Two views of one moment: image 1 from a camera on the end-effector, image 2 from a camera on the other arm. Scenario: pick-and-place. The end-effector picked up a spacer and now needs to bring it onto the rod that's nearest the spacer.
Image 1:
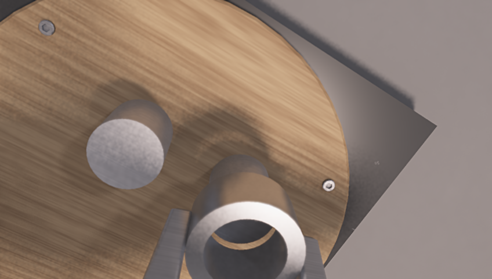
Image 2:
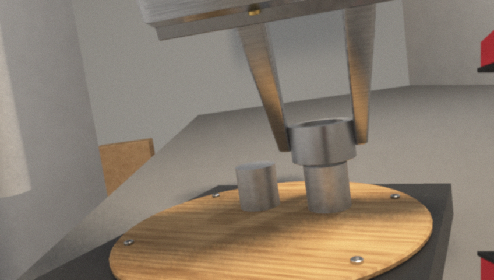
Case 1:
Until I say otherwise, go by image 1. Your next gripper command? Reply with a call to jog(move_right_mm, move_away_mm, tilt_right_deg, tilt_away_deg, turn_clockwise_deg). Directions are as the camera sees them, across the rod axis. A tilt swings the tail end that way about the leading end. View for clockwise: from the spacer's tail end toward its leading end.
jog(0.1, -0.2, 0, 0, 0)
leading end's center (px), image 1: [242, 218]
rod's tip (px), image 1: [242, 214]
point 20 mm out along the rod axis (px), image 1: [246, 258]
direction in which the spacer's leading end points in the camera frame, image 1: [-0.06, -0.34, 0.94]
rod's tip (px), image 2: [324, 162]
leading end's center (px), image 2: [324, 158]
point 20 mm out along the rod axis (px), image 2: [319, 119]
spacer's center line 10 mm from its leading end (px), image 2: [321, 137]
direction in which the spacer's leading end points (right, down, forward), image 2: [0.14, 0.98, 0.13]
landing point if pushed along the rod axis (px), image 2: [324, 163]
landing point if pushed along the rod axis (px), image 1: [242, 214]
